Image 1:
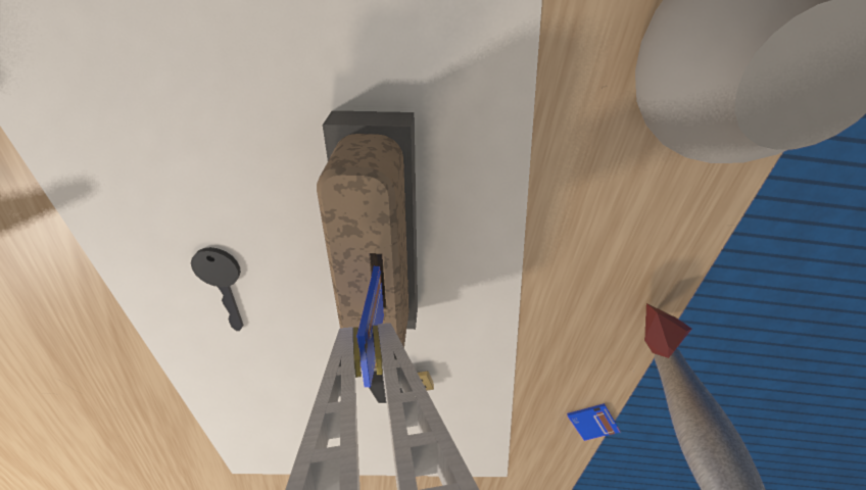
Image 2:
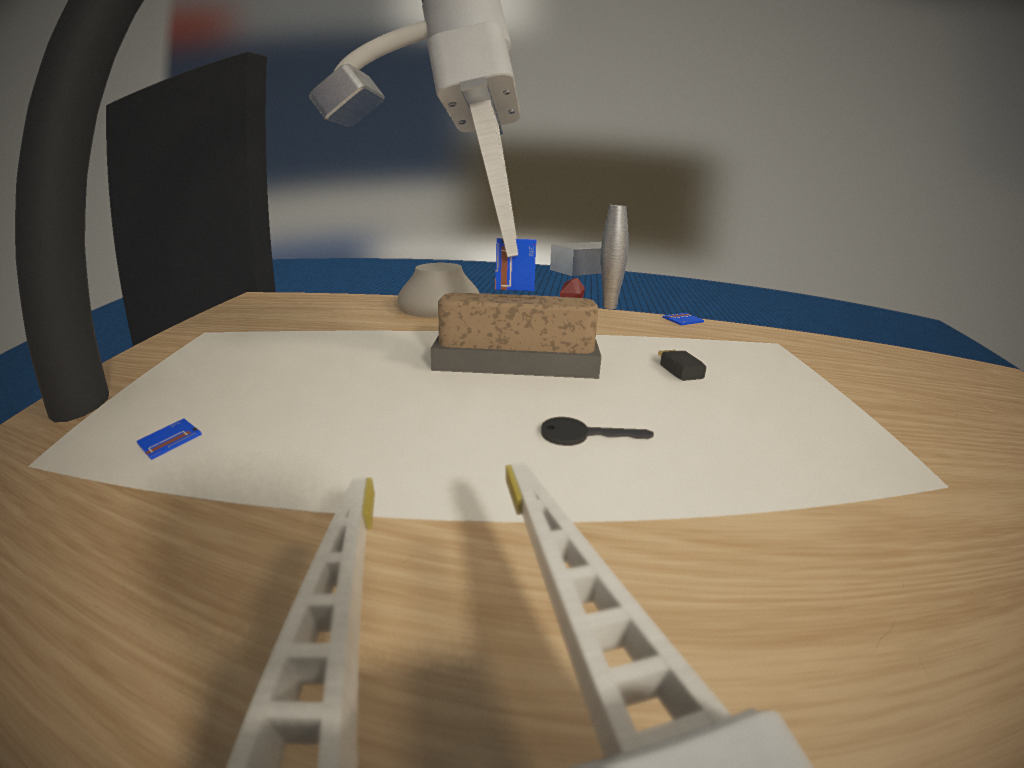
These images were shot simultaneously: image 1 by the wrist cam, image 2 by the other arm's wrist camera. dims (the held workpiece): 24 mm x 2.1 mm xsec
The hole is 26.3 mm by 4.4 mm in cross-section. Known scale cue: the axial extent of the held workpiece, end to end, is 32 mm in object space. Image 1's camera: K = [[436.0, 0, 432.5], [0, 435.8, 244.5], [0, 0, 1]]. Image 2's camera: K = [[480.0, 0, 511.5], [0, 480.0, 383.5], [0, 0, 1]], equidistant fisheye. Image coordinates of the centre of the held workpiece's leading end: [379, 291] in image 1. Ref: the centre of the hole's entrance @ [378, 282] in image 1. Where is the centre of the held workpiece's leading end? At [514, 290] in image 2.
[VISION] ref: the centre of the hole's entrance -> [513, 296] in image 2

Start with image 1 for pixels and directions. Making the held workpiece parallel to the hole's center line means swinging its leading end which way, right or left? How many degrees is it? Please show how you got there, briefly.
Leading end at [379, 291]
30 mm back along its center line: [365, 358]
If it were straight, that would be at [365, 358]
The difference has a component of 0.0 px left
At about 3.29 px/mm, that's 0.0 / 3.29 = 0.0 mm
Its tail end leans asin(0.0 / 30) = 0° that way
Answer: 0°
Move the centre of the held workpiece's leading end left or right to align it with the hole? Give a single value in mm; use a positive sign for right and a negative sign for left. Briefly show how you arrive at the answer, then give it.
Leading end at [379, 291], hole at [378, 282]
Gap along the axis ≈ 4.2 mm
Pushed straight in, it lands at [380, 284]
Its miss has a component of 2.7 px right
Scale that way ≈ 2.73 px/mm
Offset = 2.7 / 2.73 = 1.0 mm
Answer: -1.0
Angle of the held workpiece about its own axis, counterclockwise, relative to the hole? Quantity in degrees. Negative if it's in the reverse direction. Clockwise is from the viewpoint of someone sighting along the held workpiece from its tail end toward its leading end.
0
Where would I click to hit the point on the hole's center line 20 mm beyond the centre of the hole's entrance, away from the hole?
[369, 322]
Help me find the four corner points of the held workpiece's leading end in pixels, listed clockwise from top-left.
[373, 265], [379, 265], [383, 315], [378, 315]
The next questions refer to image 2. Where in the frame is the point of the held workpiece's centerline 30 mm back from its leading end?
[516, 242]
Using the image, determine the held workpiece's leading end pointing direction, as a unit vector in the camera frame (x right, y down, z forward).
[-0.03, 0.91, 0.42]
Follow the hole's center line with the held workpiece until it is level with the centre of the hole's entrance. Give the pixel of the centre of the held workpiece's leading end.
[514, 296]
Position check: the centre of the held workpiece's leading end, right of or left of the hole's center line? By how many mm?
Right, 0.8 mm
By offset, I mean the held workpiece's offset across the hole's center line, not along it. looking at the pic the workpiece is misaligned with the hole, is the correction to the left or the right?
to the left
